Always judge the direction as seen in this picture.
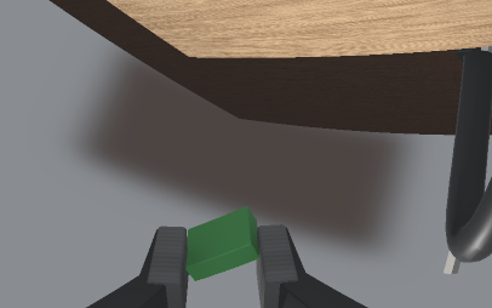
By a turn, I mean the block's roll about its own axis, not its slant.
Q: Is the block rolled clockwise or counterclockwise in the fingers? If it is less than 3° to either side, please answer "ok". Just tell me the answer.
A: counterclockwise
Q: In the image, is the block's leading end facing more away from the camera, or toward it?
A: away
